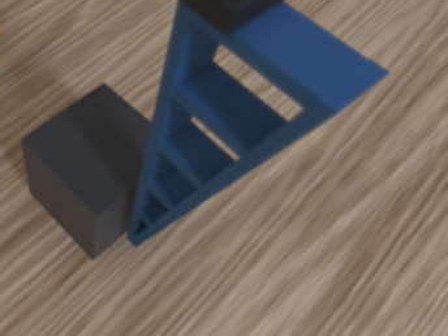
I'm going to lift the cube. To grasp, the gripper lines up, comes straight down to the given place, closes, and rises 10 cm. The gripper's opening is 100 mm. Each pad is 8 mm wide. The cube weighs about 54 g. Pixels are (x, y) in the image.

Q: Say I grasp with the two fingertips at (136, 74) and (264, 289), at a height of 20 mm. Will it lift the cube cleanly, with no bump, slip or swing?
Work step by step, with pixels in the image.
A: Way in: clear.
Between the pads: nothing. They close 5 mm to the side of it.
Answer: No
